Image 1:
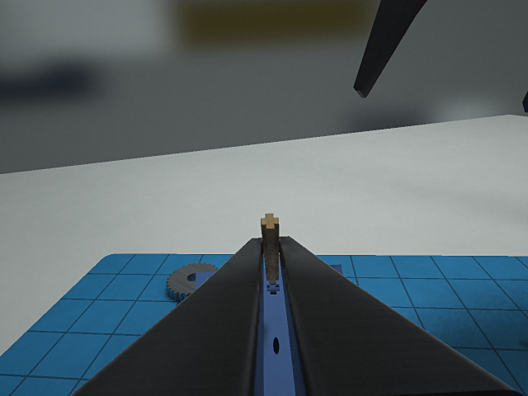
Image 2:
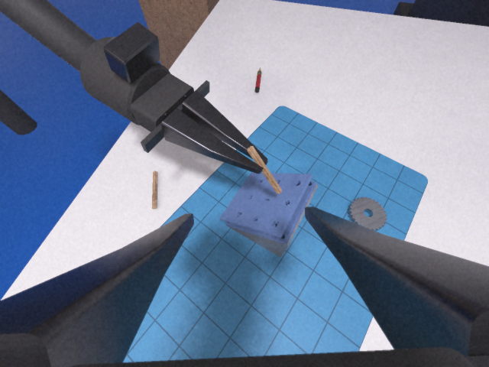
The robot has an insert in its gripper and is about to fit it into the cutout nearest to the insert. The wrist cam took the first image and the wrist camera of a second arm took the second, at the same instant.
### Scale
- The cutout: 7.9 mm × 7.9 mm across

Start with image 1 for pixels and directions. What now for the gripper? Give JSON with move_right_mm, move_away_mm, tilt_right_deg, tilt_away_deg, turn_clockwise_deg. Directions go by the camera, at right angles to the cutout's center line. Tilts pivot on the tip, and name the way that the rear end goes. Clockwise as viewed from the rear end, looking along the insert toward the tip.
{"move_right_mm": -0.2, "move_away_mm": 0.0, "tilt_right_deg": 0, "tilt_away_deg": -1, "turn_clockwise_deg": 0}
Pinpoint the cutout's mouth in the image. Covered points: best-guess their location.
(272, 288)
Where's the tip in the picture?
(272, 277)
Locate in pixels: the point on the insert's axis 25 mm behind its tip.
(271, 262)
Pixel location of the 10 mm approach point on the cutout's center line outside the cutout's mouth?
(272, 283)
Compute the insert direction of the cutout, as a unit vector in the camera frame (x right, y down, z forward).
[0.04, 0.52, 0.86]
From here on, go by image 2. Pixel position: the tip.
(279, 191)
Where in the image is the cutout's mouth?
(286, 202)
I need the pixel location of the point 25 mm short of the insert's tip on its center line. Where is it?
(270, 178)
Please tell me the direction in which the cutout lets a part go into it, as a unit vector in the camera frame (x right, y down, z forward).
[0.52, 0.66, 0.54]
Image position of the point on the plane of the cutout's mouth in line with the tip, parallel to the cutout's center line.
(286, 202)
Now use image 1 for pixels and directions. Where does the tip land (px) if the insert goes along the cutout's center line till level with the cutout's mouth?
(273, 288)
